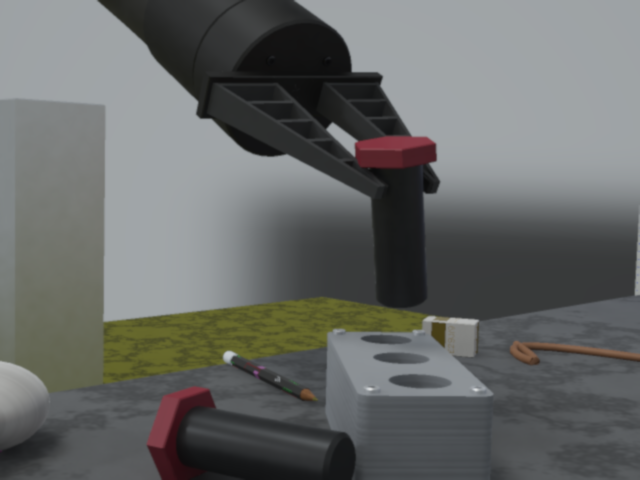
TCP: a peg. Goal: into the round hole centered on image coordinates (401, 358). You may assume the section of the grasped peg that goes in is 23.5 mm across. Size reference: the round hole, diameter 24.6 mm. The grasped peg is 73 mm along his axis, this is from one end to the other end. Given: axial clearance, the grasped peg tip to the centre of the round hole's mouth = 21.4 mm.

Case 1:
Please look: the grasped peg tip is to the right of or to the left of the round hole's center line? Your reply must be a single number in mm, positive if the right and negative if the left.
-0.6
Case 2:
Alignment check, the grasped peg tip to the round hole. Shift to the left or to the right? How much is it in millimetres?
0.6 mm right
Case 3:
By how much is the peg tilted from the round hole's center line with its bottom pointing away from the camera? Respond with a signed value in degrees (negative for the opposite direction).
11
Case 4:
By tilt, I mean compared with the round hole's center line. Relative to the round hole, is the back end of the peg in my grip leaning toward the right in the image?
No
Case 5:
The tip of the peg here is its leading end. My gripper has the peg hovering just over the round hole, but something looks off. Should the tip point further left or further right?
Further left.
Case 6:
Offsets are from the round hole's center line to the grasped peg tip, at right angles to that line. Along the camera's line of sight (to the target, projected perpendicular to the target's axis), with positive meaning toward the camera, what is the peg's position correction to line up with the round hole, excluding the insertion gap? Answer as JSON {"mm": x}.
{"mm": 25.3}
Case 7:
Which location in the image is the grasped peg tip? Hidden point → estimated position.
[401, 300]
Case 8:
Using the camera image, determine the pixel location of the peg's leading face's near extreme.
[402, 308]
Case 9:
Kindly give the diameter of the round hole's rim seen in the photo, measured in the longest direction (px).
57
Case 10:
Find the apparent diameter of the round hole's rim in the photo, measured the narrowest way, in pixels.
11
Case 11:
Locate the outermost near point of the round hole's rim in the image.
[401, 363]
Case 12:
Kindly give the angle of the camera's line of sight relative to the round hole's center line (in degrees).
79
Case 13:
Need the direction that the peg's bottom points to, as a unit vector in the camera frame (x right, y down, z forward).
[0.07, 0.96, 0.25]
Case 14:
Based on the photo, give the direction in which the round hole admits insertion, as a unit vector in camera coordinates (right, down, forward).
[-0.03, 1.00, 0.08]
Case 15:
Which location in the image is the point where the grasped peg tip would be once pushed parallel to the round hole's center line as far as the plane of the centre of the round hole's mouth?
[400, 346]
